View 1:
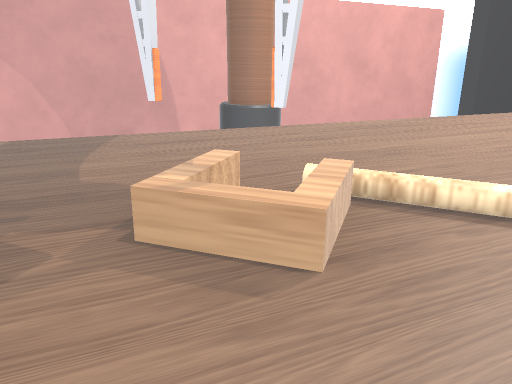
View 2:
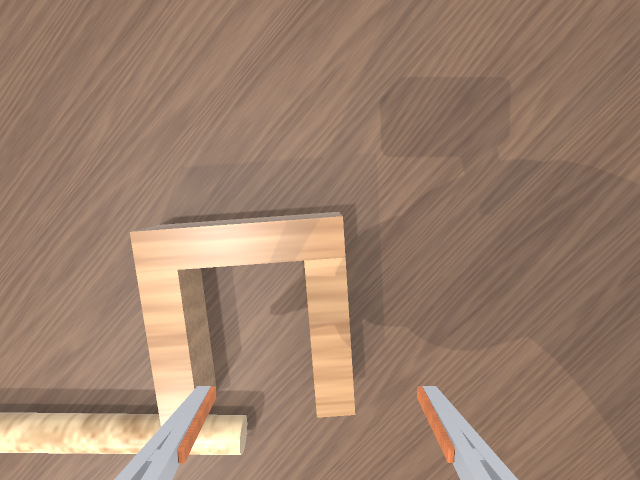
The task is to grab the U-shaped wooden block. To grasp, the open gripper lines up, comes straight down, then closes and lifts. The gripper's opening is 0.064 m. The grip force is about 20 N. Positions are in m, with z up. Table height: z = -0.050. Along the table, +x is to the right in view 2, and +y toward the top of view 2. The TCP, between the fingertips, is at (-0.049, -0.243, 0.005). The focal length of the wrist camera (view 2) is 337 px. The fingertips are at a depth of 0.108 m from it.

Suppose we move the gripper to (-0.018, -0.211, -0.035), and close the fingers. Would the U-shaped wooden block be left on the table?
Yes.
